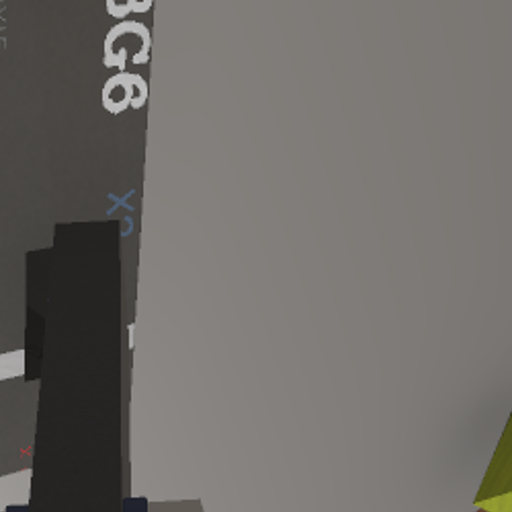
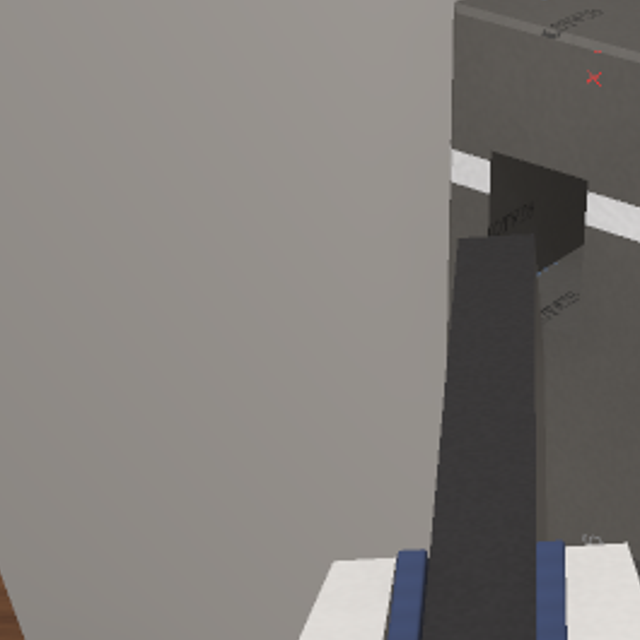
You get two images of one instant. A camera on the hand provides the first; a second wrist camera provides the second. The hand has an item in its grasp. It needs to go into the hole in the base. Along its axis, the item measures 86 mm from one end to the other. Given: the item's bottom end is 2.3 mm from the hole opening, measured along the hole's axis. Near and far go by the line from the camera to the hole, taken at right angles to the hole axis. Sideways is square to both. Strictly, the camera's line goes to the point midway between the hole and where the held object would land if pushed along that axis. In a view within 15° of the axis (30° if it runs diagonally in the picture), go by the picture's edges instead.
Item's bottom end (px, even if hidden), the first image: (92, 272)
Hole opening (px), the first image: (65, 310)
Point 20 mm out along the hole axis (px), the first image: (152, 375)
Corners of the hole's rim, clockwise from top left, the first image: (25, 251), (107, 236), (101, 363), (24, 382)
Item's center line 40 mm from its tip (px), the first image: (87, 439)
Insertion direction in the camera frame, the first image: [-0.59, -0.49, 0.64]
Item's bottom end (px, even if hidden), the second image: (502, 295)
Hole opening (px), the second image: (534, 245)
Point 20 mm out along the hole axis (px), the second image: (423, 312)
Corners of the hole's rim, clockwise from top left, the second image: (491, 150), (588, 180), (577, 337), (485, 305)
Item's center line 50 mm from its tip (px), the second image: (493, 556)
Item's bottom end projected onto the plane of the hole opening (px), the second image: (514, 287)
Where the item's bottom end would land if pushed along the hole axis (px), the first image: (82, 266)

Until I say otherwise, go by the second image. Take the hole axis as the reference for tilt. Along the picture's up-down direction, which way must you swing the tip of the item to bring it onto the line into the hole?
Downward

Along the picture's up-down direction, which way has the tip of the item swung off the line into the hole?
Upward

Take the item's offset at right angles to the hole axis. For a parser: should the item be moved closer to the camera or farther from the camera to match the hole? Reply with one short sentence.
It should be moved closer to the camera.

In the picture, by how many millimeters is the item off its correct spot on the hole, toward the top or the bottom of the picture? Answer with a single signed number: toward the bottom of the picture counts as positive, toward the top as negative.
+2.6 mm

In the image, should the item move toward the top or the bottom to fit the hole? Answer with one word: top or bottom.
top

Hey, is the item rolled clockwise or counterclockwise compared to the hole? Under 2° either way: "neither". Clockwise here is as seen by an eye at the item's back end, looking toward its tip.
Counterclockwise

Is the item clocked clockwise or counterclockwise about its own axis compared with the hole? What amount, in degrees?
Counterclockwise, 7°

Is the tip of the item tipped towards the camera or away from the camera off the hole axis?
Away

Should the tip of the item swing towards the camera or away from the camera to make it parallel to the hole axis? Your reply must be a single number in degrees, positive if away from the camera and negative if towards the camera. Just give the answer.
-26
